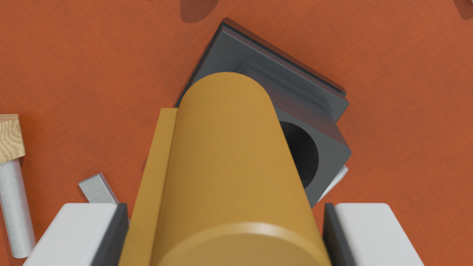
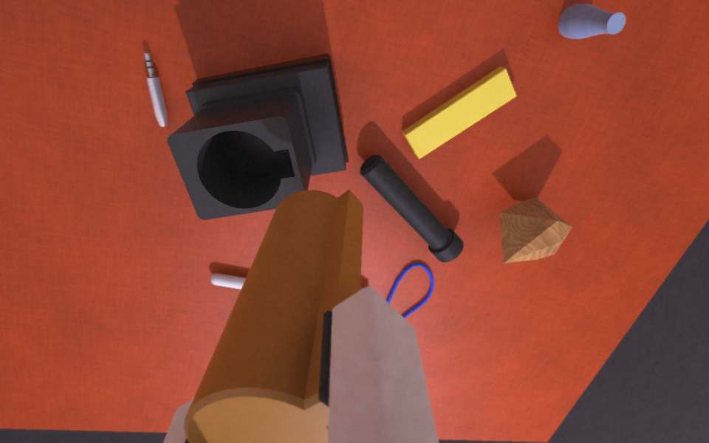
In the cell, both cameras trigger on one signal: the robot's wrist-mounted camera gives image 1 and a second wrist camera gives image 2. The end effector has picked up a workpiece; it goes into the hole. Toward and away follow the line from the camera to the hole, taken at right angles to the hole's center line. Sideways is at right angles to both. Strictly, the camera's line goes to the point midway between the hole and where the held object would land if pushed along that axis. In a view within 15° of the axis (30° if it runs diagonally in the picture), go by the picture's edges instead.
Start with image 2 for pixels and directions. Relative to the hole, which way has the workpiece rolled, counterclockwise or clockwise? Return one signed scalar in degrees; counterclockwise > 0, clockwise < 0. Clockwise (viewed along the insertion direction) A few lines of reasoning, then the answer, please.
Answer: Across its leading end, its midline runs from (288, 199) to (338, 250)
Matched to the hole, that would run from (305, 192) to (321, 256)
So it's rolled about 30° counterclockwise
=> 30
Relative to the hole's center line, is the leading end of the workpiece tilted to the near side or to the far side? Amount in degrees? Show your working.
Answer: If it were straight, the workpiece would be seen about 30° from end-on
It's seen about 32° from end-on
Its tail end leans 32 - 30 = 2° to the far side, so its leading end points to the near side
=> near side, 2°
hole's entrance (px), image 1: (274, 161)
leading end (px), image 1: (226, 117)
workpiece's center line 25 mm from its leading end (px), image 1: (228, 146)
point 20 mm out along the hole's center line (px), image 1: (278, 182)
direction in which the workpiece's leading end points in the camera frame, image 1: [-0.05, -0.39, 0.92]
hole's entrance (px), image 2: (239, 171)
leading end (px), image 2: (314, 225)
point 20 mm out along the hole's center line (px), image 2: (228, 189)
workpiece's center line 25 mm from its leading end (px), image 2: (305, 261)
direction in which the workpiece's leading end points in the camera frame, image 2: [0.04, -0.50, 0.86]
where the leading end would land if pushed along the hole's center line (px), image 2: (318, 193)
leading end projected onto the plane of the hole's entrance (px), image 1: (227, 92)
